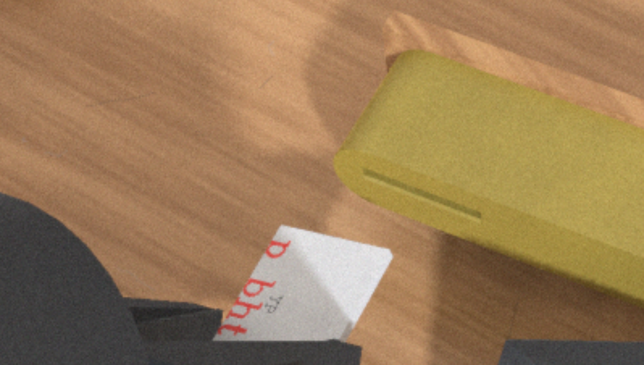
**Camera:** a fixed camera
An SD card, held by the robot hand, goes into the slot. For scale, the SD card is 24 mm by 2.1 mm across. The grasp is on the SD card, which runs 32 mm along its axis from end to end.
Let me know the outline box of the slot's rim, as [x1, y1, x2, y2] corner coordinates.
[361, 168, 479, 221]
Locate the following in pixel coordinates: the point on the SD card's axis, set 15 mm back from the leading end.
(299, 305)
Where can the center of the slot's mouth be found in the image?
(419, 194)
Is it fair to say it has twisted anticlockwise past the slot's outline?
Yes
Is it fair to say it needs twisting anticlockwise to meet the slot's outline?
No
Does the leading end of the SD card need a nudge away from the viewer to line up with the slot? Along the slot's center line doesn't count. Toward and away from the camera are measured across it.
No
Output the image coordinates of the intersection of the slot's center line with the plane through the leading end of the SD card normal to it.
(382, 256)
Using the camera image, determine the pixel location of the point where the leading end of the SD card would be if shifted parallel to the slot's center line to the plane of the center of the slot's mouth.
(374, 178)
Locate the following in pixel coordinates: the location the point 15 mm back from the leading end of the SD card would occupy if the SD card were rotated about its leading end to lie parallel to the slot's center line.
(297, 302)
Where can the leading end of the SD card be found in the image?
(336, 239)
